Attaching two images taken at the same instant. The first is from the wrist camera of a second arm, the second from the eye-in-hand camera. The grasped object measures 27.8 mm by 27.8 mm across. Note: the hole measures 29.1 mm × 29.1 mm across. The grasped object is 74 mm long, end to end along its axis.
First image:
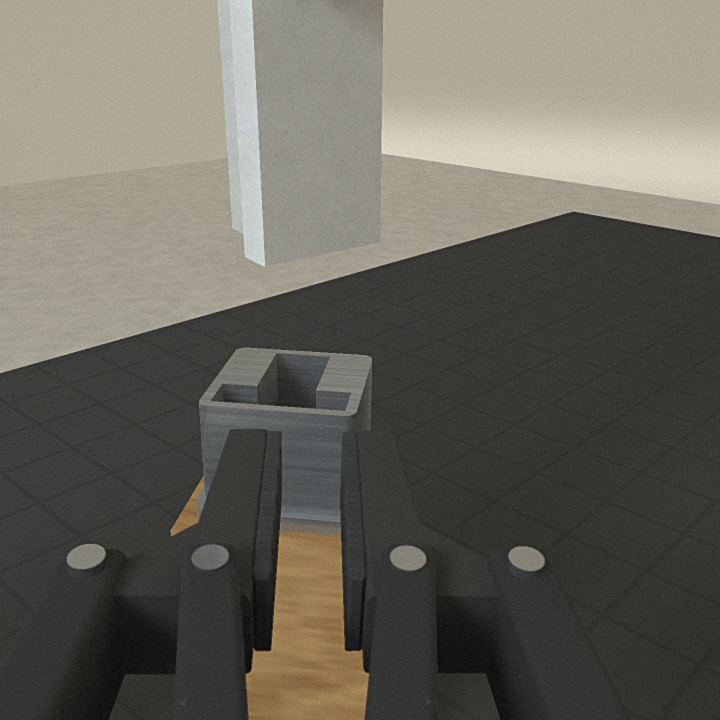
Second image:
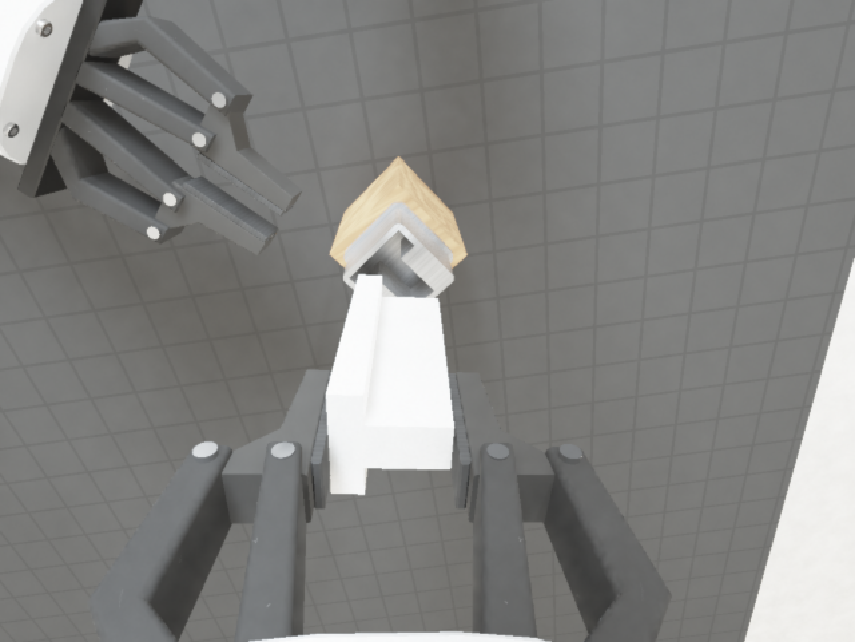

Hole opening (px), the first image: (291, 378)
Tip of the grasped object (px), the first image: (288, 238)
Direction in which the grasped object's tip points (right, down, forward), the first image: [0.00, 0.91, 0.42]
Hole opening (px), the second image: (398, 278)
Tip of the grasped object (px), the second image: (398, 312)
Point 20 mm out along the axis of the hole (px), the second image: (398, 298)
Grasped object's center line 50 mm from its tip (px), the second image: (394, 389)
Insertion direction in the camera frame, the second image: [-0.04, -0.47, 0.88]
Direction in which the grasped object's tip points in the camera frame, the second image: [-0.02, -0.44, 0.90]
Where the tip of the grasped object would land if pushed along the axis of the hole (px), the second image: (398, 277)
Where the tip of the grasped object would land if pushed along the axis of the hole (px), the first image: (290, 378)

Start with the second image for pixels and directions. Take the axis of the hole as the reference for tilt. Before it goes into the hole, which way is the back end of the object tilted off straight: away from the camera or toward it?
The back end is tilted 2° toward the camera.

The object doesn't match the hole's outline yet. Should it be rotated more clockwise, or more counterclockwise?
It should be rotated more clockwise.

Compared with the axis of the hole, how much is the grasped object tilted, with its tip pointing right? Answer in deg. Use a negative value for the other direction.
+1

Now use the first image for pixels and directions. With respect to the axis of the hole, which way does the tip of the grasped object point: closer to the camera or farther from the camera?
Farther

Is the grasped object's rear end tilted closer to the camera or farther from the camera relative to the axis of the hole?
Closer

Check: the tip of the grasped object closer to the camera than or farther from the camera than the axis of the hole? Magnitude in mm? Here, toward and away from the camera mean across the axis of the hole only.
Closer, 0.1 mm
